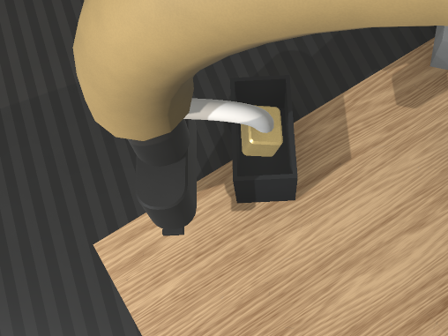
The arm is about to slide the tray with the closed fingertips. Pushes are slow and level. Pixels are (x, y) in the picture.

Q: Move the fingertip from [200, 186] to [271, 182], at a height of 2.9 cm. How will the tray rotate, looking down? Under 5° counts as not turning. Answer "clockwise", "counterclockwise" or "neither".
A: counterclockwise

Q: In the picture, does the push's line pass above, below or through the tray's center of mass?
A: Below it

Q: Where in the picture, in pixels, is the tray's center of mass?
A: [263, 141]

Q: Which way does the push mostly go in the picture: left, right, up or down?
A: right
